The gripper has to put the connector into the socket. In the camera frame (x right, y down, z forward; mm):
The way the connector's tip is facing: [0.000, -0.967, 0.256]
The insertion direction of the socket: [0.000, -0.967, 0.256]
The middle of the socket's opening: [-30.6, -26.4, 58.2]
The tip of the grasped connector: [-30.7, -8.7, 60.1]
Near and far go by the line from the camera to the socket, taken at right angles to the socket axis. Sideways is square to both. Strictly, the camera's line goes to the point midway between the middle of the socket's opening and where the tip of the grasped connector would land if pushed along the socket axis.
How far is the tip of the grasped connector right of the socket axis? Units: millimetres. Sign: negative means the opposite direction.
+3.1

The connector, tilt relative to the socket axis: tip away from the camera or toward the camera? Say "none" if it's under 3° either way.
none

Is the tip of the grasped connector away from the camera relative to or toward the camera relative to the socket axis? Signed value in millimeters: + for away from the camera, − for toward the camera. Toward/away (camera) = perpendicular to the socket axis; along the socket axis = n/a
+5.5
